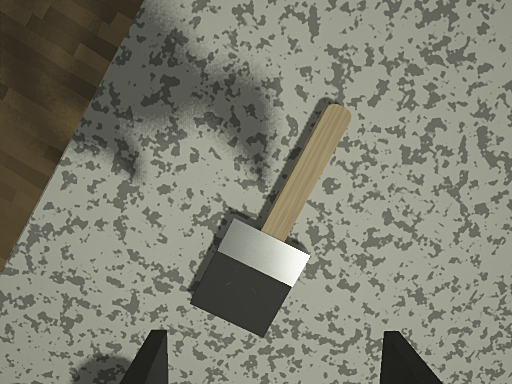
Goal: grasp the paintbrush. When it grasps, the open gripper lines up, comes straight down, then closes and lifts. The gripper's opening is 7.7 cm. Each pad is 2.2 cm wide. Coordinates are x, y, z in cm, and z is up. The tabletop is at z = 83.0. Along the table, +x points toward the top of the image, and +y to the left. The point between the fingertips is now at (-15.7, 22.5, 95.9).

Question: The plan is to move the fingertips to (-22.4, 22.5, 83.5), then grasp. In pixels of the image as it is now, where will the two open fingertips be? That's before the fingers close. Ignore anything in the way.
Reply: (211, 332) and (314, 332)

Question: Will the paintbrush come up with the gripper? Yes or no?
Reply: No
